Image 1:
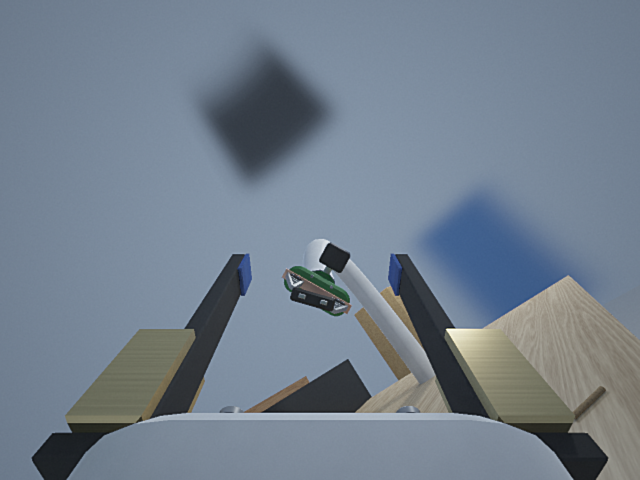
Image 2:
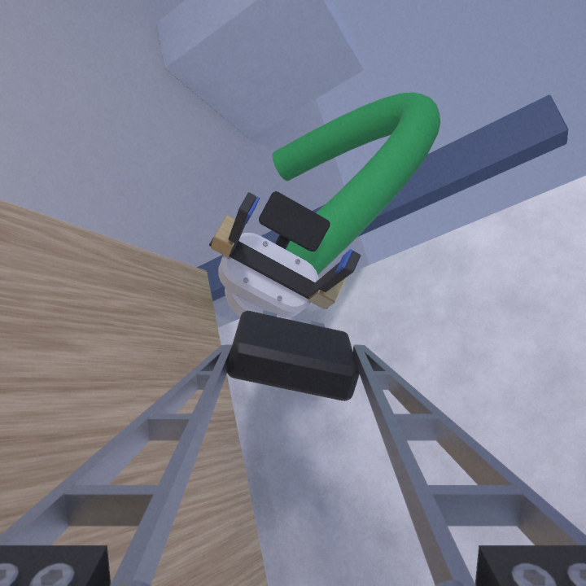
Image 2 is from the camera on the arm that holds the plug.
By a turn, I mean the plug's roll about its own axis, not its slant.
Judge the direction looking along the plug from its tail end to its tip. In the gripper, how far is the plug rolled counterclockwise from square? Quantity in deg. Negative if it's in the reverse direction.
-13
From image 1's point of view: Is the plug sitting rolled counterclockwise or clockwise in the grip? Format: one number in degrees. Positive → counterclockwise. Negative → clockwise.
+13
